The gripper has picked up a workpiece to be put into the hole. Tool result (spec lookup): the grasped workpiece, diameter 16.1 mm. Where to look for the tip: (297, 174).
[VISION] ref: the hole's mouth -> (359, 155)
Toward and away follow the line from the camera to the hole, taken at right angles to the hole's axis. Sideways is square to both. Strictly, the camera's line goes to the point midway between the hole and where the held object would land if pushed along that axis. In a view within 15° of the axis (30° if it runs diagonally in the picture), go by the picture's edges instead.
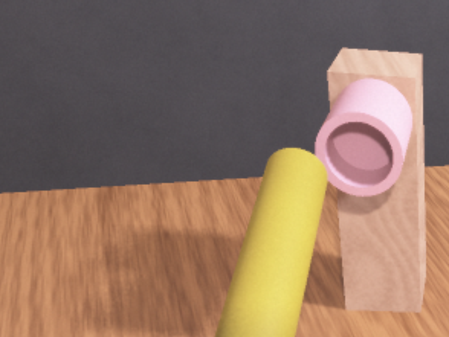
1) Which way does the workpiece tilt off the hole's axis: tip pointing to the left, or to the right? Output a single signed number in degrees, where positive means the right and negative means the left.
-7

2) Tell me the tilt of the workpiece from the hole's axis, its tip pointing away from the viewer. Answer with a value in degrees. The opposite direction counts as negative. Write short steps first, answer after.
Tip at (297, 174)
50 mm back along its center line: (267, 291)
If it were straight, that would be at (256, 249)
The difference has a component of 37.4 px away from the viewer
At about 3.8 px/mm, that's 37.4 / 3.8 = 9.8 mm
Its rear end leans asin(9.8 / 50) = 11° that way, so its tip points toward the viewer
=> -11

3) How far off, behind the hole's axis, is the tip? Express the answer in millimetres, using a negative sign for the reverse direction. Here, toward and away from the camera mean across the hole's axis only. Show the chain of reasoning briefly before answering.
Tip at (297, 174), hole at (359, 155)
Gap along the axis ≈ 10.2 mm
Pushed straight in, it lands at (303, 161)
Its miss has a component of 31.3 px away from the viewer
Scale that way ≈ 3.32 px/mm
Offset = 31.3 / 3.32 = 9.4 mm
=> 9.4
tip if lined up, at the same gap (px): (354, 167)
